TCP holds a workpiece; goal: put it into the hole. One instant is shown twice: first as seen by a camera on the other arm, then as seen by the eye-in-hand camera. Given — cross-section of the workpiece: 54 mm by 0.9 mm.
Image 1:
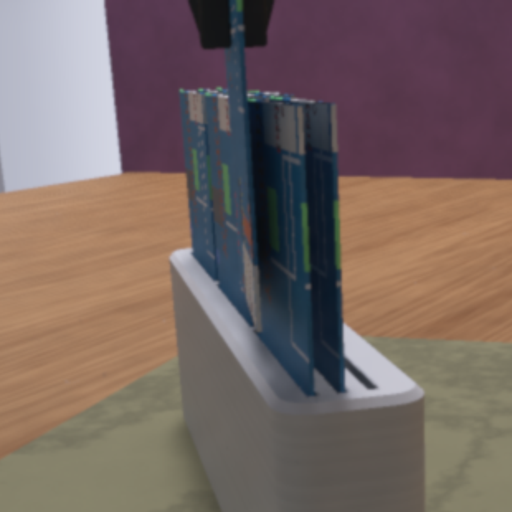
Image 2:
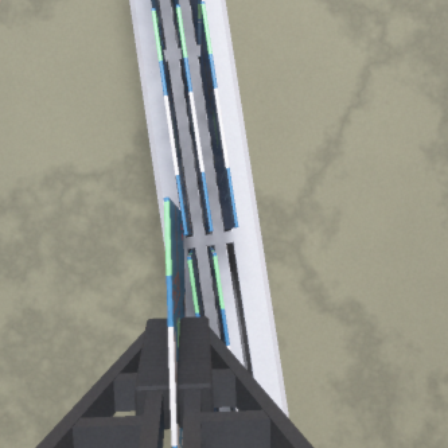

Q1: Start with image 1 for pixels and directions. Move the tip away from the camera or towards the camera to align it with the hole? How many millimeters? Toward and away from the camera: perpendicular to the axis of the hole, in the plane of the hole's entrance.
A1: 8.3 mm towards

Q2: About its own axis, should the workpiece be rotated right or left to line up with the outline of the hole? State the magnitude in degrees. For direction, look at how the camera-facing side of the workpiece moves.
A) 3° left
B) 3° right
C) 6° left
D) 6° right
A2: D

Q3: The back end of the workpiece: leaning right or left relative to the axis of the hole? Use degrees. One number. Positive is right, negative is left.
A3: 0

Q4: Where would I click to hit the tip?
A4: (249, 303)

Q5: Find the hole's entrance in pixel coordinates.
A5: (337, 353)

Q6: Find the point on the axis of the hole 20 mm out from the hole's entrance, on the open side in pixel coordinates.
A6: (333, 259)

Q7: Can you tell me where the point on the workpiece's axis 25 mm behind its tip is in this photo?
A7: (242, 185)

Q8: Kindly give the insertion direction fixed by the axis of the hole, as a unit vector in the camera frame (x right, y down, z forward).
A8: [0.04, 0.94, 0.34]

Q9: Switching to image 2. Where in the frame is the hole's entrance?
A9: (243, 333)

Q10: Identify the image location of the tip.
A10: (184, 306)

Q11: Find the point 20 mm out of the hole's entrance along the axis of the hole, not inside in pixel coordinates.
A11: (247, 344)

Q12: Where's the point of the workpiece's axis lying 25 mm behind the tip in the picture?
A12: (182, 316)

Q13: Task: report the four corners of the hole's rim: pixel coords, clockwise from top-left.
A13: (226, 244), (233, 243), (260, 424), (253, 425)

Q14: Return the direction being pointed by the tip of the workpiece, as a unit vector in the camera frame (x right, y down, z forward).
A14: [-0.02, 0.07, 1.00]

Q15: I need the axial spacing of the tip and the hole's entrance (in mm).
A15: 9.8

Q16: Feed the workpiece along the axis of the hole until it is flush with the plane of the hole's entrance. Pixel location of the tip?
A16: (185, 302)

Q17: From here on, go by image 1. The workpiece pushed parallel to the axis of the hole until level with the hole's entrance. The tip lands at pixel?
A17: (252, 347)
